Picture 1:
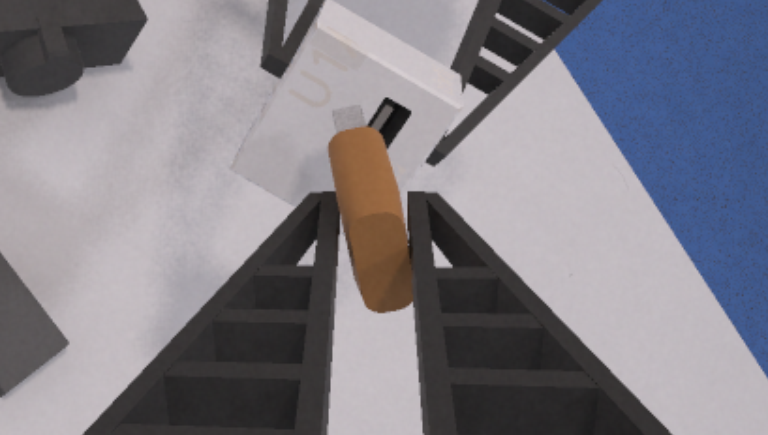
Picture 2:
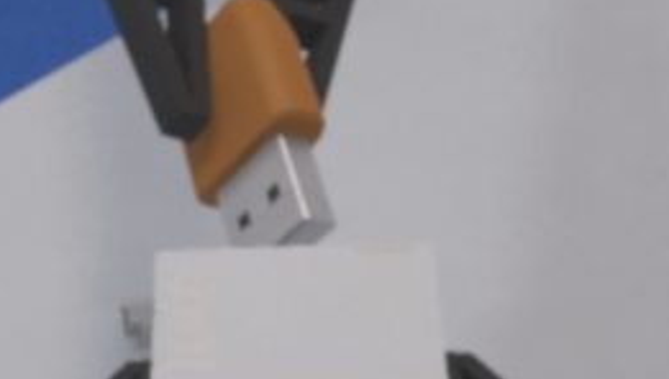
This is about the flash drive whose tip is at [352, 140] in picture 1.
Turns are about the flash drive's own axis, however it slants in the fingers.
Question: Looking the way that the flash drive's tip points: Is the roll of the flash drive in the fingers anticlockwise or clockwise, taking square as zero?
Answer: anticlockwise
